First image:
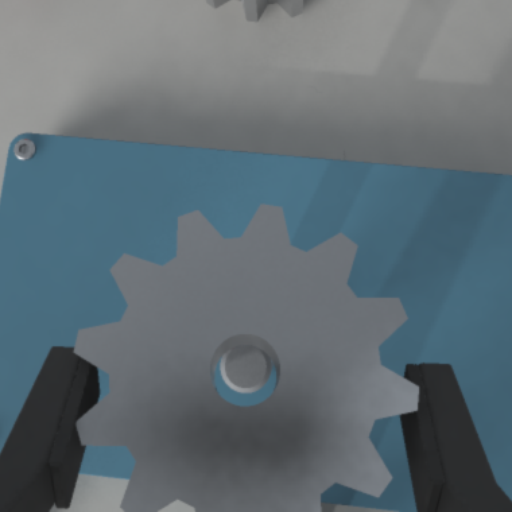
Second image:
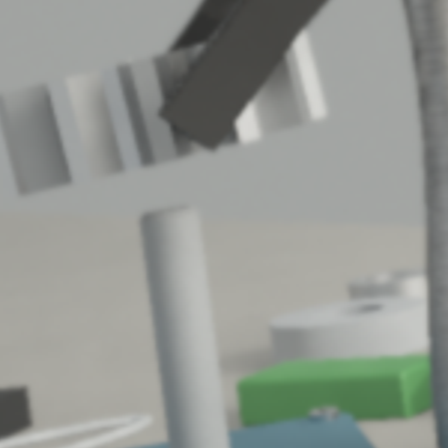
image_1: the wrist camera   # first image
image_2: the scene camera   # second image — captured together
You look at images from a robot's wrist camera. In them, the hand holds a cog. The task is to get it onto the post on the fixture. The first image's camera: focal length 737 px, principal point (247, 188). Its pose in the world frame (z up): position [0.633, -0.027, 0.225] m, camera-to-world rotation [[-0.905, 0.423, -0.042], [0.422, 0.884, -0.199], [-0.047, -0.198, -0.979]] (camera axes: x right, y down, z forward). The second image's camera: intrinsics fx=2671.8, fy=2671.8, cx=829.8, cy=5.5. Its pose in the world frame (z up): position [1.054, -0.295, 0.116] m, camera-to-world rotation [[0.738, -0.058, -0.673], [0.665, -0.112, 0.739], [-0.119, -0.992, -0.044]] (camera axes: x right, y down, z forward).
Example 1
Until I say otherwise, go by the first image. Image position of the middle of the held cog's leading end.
(245, 376)
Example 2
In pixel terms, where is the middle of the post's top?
(245, 366)
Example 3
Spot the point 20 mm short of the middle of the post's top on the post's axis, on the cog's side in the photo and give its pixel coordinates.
(239, 371)
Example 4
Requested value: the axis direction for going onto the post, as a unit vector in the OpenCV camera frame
[0.05, 0.20, 0.98]
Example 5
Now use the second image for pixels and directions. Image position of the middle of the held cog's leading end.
(168, 155)
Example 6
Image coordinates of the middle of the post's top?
(168, 210)
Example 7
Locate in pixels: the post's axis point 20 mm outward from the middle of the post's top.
(153, 99)
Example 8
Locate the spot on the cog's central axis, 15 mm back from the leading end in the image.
(147, 74)
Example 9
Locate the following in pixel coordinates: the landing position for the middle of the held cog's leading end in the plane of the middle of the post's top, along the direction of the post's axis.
(175, 208)
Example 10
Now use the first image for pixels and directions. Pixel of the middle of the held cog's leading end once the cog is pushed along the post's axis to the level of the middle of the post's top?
(247, 374)
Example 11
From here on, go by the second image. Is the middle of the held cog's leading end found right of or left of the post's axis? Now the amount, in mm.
Right, 1.3 mm
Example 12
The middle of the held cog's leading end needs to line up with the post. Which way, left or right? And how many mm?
Left, 1.3 mm
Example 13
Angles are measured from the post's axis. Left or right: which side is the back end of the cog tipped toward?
Left
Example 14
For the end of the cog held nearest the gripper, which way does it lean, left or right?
left
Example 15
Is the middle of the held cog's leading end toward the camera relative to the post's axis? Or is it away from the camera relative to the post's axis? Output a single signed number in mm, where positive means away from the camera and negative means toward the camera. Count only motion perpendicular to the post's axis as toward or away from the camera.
+0.7
